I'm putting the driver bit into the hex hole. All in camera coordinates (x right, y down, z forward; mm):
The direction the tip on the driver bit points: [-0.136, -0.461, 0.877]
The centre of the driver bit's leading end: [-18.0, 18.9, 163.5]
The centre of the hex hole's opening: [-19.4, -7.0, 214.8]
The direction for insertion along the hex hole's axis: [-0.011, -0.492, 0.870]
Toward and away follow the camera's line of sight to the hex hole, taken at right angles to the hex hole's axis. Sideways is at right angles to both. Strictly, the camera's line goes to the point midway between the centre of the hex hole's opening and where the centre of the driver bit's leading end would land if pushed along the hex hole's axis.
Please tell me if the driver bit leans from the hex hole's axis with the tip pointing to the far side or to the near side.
far side
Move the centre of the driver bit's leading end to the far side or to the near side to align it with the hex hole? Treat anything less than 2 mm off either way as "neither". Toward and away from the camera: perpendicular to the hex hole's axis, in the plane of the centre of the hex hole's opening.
far side
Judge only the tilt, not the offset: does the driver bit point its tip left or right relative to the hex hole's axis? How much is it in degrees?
left, 7°
